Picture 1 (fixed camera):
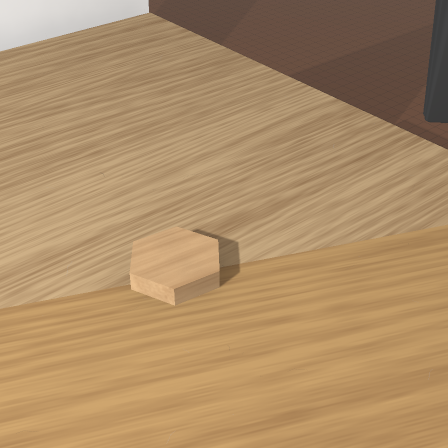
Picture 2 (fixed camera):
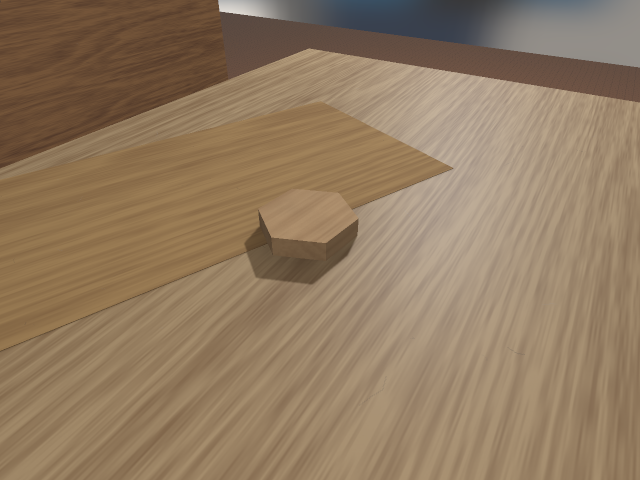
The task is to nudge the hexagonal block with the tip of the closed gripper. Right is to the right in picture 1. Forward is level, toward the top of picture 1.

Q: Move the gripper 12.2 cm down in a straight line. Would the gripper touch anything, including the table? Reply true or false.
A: false
